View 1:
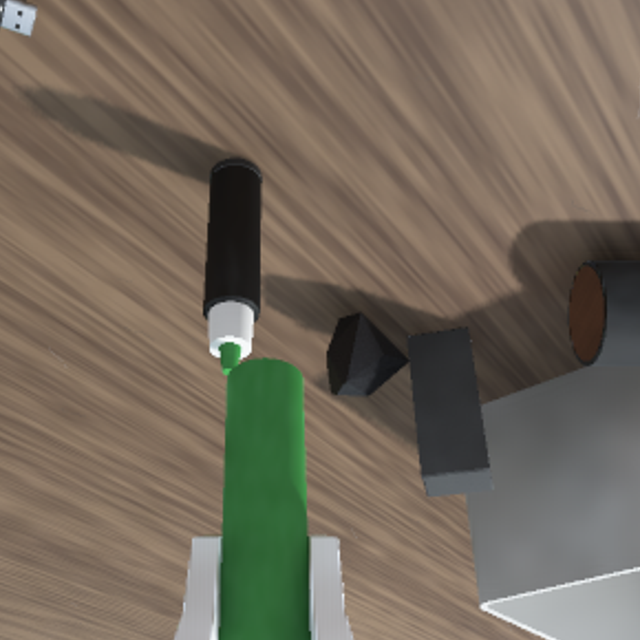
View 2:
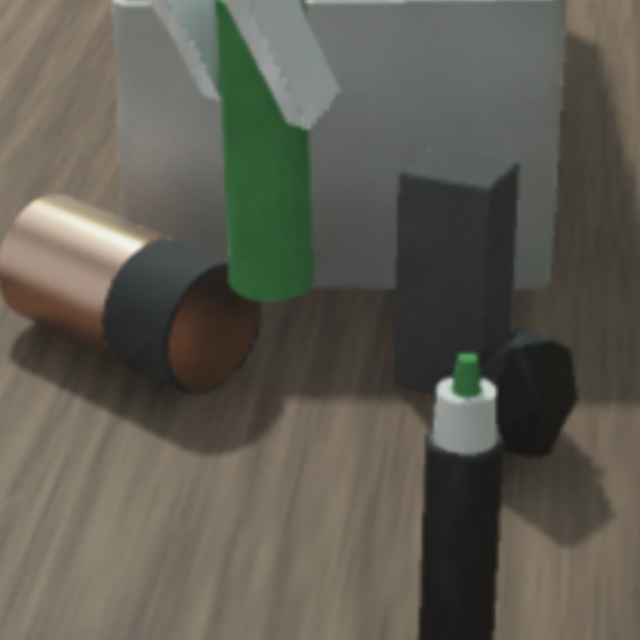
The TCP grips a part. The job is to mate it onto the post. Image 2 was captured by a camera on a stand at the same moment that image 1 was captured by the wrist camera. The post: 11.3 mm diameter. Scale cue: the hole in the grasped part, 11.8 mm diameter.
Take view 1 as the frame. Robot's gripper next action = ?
Tilt the part's back end 2° further from the camera, pivoting on its leading end. Shift the part 7.4 mm to the left and 41.3 mm further from the camera. Then push it straight on.

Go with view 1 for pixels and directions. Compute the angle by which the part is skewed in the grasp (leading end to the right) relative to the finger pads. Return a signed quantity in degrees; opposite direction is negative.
0
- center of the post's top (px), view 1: x=229, y=371
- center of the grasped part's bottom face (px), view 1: x=265, y=378
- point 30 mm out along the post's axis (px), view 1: x=225, y=488
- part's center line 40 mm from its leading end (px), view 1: x=264, y=594
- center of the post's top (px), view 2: x=467, y=357
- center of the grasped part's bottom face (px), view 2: x=271, y=282
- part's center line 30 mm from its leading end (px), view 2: x=265, y=116
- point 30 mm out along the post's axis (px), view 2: x=474, y=205
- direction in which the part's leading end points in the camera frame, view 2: [0.11, 0.87, 0.48]
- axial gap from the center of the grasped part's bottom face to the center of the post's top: 27.0 mm
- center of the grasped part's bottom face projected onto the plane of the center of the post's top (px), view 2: x=272, y=422
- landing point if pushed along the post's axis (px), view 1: x=265, y=263

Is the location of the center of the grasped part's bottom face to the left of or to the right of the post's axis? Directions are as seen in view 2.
left

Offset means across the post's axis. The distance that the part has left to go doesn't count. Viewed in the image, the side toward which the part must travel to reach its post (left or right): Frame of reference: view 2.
Right
